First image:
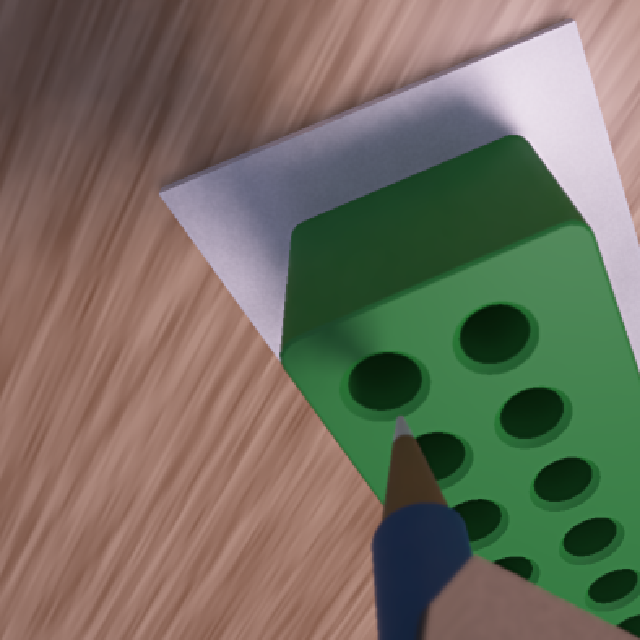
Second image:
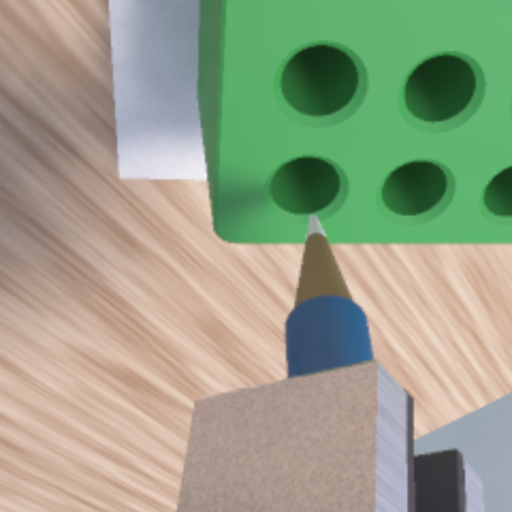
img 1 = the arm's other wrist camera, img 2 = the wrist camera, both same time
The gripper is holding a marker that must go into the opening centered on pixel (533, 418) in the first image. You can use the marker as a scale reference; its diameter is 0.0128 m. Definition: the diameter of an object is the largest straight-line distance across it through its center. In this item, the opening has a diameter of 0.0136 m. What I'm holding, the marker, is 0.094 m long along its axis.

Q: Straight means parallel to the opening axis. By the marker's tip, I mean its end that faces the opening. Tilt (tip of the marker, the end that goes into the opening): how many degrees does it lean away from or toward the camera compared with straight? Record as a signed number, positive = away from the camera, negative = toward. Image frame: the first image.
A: 6.1°
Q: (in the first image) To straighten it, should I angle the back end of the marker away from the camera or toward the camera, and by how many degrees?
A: Away from the camera, 6.1 degrees
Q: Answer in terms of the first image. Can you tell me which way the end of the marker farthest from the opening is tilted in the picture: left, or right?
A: Right
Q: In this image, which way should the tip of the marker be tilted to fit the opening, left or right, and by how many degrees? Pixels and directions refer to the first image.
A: Right, 1.7 degrees
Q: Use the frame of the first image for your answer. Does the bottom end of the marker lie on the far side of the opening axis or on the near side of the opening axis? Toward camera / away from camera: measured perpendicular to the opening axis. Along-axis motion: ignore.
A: near side
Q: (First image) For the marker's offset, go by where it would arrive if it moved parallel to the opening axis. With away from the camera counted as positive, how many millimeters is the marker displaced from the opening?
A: -18.9 mm
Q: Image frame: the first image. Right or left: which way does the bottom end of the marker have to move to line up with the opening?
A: right
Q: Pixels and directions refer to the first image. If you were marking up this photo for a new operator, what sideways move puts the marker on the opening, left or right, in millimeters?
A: Right, 23.8 mm
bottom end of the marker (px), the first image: x=400, y=418
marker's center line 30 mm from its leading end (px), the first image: x=420, y=547
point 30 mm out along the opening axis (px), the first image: x=577, y=536
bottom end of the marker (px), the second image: x=313, y=217
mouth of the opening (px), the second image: x=442, y=93
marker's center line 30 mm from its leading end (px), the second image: x=327, y=332
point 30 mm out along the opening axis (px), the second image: x=494, y=194
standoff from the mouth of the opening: 0.0108 m
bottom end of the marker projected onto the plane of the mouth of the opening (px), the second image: x=304, y=181
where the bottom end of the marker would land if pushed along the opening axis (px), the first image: x=395, y=380
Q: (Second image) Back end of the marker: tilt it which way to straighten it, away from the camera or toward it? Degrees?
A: Away from the camera, 5.1°
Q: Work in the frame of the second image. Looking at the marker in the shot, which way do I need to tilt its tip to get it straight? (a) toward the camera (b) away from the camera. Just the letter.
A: a
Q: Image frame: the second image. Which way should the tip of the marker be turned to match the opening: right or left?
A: Left
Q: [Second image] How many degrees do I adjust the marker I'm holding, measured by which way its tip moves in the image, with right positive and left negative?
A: -3.8°
